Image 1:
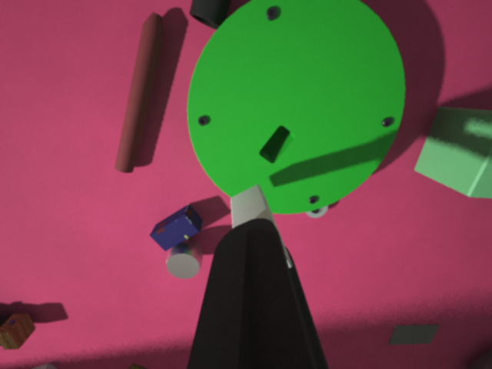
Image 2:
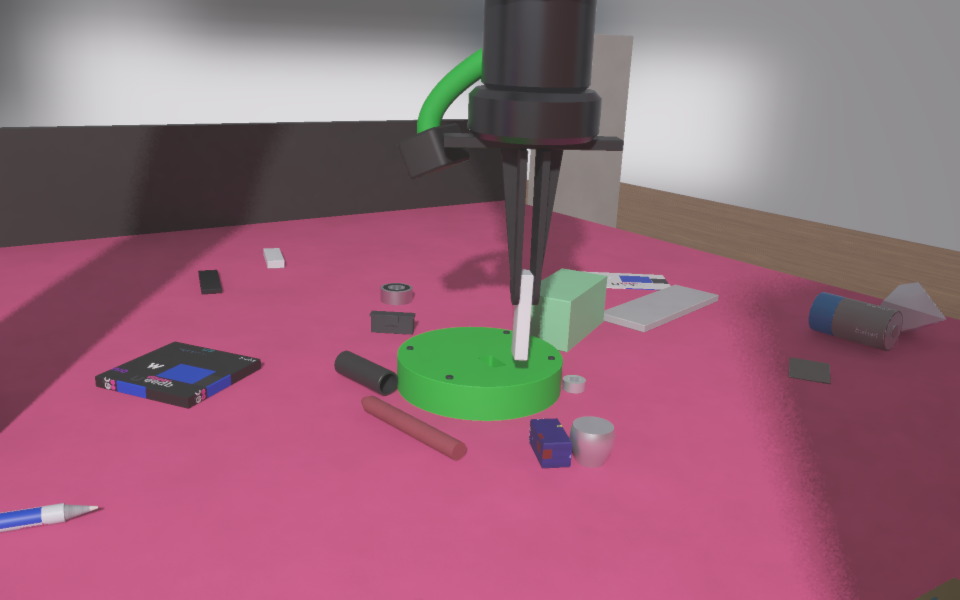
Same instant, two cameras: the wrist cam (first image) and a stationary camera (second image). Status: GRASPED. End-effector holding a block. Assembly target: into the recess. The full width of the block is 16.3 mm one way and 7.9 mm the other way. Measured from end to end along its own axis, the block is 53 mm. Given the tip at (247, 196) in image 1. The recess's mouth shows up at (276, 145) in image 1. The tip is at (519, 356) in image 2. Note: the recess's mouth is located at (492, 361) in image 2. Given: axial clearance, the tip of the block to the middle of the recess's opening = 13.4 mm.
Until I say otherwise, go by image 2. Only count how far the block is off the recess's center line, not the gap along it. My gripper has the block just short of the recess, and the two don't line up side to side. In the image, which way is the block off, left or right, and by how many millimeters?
Right, 16.7 mm
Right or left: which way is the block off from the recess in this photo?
It's off to the right.
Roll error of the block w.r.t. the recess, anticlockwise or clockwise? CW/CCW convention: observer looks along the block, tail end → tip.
clockwise
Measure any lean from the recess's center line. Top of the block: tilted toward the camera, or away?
Away
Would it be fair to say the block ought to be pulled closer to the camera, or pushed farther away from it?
pushed
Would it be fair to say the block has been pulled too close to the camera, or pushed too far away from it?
pulled
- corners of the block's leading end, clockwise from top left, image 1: (231, 198), (257, 184), (263, 194), (237, 207)
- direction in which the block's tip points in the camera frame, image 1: [-0.08, -0.40, 0.91]
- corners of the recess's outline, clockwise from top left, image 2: (477, 357), (491, 355), (507, 365), (492, 367)
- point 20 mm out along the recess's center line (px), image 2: (493, 332)
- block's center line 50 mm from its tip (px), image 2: (525, 276)
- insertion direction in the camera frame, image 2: [-0.04, 0.96, 0.29]
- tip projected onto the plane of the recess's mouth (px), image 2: (517, 376)
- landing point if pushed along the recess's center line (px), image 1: (246, 186)
